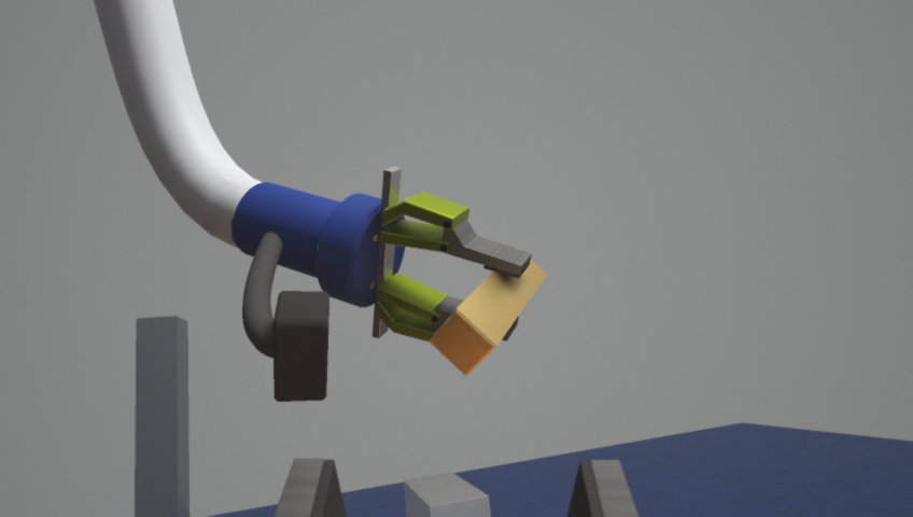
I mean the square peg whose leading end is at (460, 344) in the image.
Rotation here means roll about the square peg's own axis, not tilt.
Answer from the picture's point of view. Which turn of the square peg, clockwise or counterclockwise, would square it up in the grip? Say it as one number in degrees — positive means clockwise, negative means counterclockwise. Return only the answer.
-29
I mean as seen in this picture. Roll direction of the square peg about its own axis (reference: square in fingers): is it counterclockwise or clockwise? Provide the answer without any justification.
clockwise
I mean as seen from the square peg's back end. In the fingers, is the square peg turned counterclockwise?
yes
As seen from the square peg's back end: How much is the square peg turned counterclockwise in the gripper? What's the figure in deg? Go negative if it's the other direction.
29
